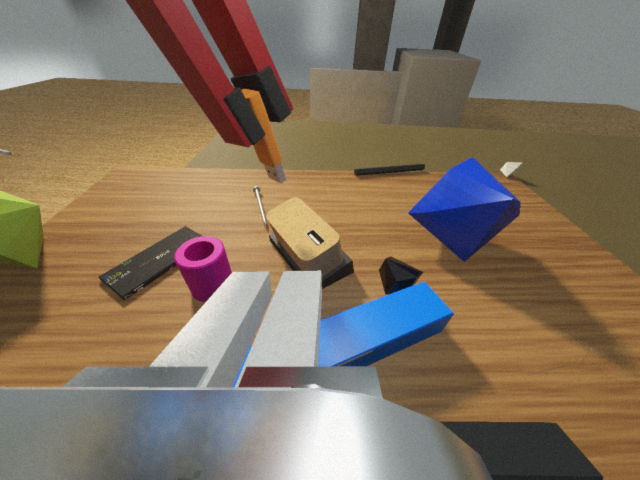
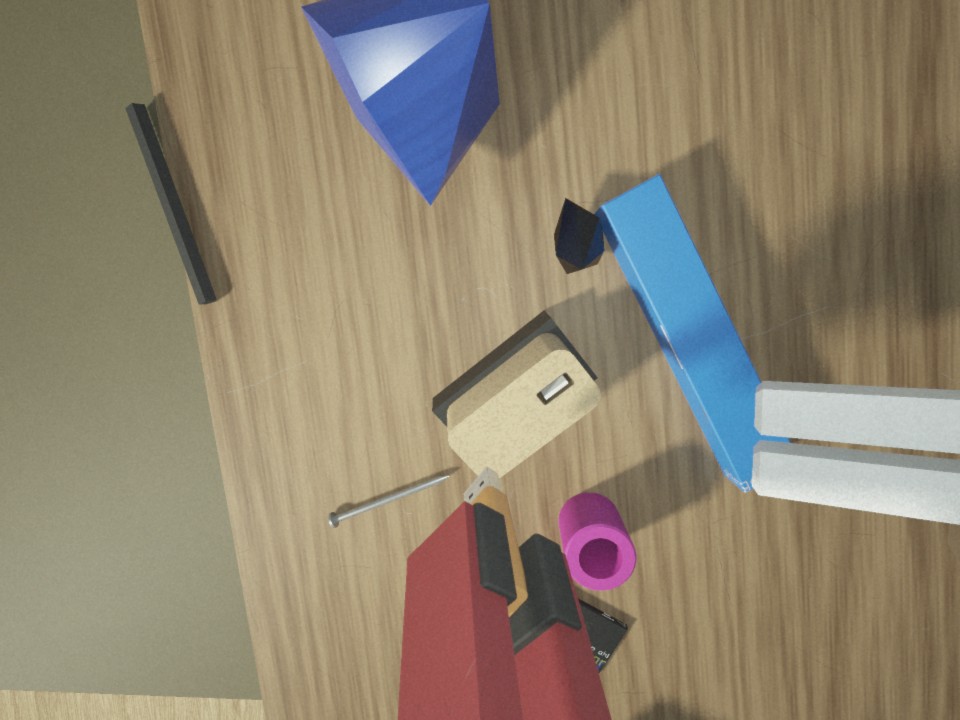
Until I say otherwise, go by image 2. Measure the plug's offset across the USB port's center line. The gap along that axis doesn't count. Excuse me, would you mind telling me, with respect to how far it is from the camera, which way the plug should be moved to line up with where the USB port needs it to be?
Nearer the camera
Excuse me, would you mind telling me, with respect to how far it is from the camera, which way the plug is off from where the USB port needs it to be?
Too far from the camera
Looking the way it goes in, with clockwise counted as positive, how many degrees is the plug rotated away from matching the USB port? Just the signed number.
-13.2
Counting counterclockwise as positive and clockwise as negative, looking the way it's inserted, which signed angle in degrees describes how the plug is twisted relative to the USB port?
13.2°
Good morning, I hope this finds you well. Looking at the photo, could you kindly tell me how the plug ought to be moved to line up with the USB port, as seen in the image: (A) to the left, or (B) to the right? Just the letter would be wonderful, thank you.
B
